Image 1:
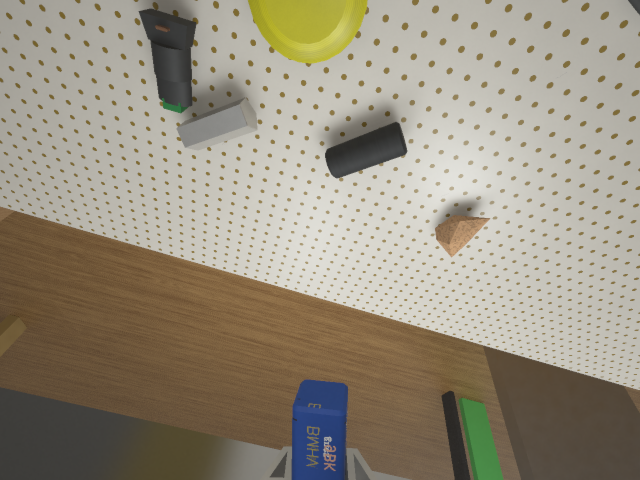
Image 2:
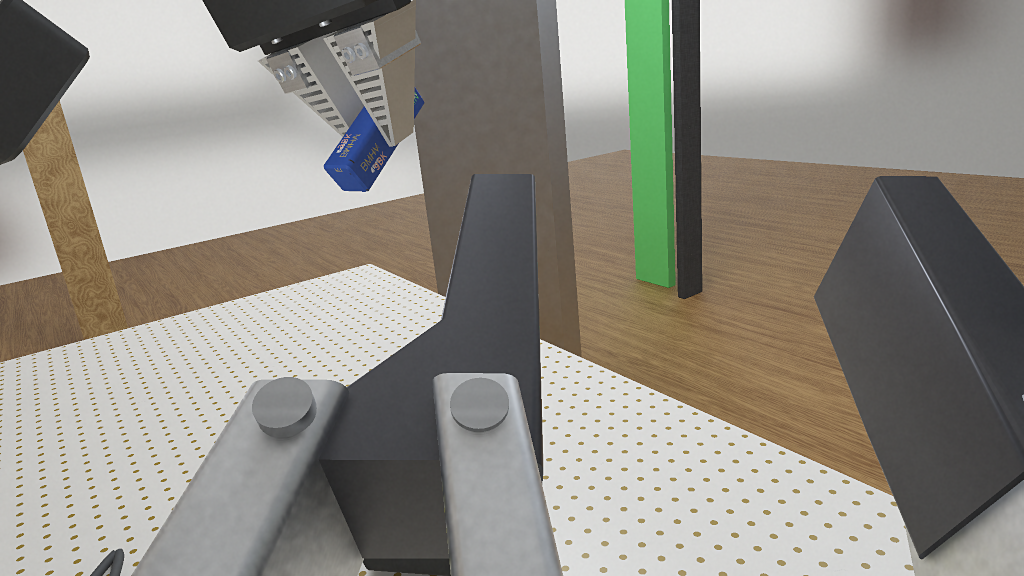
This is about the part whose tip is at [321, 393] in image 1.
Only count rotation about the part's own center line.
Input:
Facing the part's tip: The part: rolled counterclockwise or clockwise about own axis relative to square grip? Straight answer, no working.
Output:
clockwise

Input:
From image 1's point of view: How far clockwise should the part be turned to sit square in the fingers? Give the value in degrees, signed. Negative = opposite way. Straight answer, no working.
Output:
-7

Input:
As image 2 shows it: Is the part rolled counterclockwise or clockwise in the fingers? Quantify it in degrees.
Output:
7 deg clockwise
